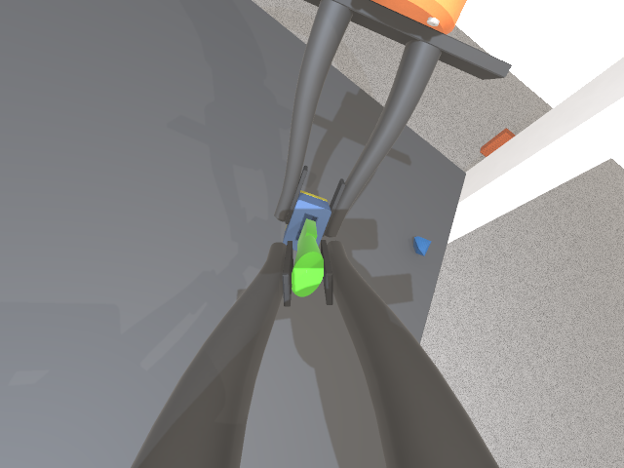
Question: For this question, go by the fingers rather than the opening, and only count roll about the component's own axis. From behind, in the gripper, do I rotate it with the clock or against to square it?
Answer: against

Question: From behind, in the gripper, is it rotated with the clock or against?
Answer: with
